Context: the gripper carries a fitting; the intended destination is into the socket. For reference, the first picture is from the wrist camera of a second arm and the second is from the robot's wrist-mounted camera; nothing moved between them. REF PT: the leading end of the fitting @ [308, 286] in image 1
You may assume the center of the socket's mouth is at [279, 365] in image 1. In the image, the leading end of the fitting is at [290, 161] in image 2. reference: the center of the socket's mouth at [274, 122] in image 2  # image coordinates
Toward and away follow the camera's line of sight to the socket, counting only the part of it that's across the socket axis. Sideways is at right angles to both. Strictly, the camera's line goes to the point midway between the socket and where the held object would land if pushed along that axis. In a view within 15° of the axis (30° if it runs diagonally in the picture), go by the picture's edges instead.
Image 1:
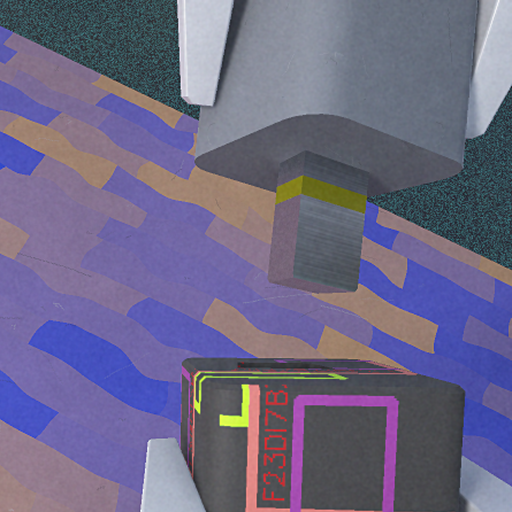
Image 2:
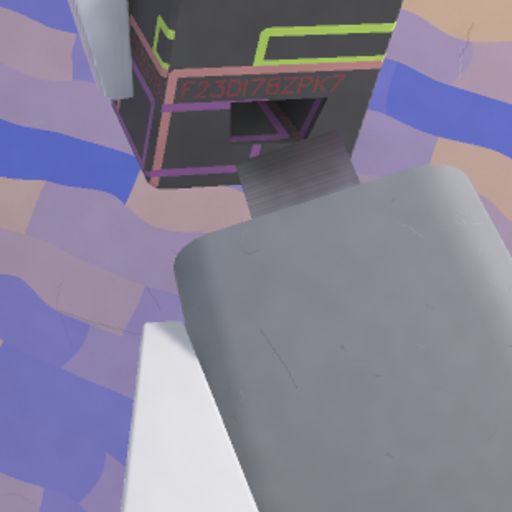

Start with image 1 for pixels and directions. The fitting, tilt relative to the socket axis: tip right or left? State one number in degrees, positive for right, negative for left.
-4
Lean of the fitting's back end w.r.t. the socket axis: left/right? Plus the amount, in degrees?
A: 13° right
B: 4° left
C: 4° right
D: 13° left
C
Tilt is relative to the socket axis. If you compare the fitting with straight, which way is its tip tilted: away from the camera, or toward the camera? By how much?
Toward the camera, 10 degrees
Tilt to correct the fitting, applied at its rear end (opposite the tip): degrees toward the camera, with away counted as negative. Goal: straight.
10°
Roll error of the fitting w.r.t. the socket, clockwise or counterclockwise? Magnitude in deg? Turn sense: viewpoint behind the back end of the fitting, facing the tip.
29° counterclockwise
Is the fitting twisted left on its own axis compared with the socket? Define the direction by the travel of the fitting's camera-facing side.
no
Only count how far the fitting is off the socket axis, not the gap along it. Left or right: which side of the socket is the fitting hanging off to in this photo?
right
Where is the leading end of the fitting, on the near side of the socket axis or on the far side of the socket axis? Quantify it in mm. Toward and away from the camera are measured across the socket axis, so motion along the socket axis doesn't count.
1.4 mm to the near side
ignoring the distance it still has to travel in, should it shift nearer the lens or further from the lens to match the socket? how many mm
further from the lens, 1.4 mm
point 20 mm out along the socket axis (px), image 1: [283, 243]
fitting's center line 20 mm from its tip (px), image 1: [321, 164]
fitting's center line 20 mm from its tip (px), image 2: [332, 277]
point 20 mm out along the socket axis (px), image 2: [332, 205]
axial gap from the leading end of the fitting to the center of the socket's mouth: 13.0 mm
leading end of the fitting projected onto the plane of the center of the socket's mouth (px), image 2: [255, 109]
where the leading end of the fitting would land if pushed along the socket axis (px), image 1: [306, 367]
